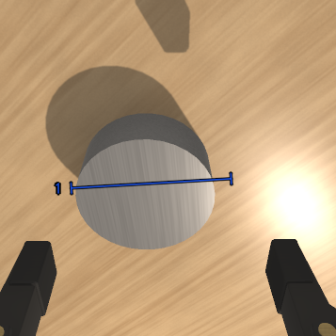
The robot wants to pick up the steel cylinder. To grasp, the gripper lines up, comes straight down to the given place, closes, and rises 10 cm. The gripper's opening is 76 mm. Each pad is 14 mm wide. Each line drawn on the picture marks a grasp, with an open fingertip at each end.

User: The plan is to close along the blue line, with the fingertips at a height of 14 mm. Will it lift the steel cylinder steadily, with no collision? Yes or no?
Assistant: Yes
